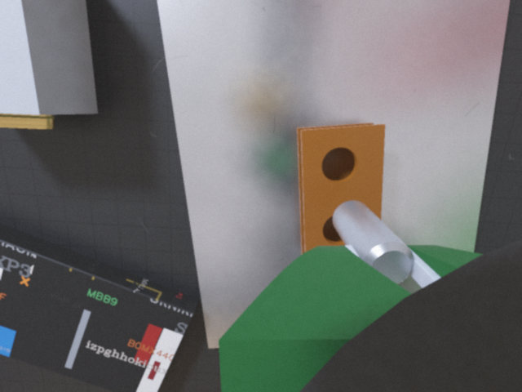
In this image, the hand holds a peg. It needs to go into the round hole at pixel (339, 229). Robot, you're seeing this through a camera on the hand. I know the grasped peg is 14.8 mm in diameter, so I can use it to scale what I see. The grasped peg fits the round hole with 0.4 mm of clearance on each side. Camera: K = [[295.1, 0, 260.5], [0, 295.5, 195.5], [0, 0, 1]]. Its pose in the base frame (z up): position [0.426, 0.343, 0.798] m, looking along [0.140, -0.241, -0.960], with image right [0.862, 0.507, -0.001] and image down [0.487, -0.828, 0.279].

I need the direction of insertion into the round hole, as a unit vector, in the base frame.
[0.00, 0.00, -1.00]

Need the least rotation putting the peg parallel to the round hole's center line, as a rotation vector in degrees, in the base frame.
[-2, -2, 0]

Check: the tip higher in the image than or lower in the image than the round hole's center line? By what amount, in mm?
Higher, 12 mm

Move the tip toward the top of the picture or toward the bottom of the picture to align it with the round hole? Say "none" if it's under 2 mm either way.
Down

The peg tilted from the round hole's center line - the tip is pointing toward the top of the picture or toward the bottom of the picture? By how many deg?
Up, 2°
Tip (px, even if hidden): (349, 216)
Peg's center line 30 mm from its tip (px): (380, 254)
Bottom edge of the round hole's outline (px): (338, 245)
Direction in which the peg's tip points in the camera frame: [-0.02, -0.32, 0.95]
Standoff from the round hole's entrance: 16 mm
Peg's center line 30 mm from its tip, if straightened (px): (378, 250)
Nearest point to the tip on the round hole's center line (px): (349, 244)
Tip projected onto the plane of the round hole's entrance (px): (339, 204)
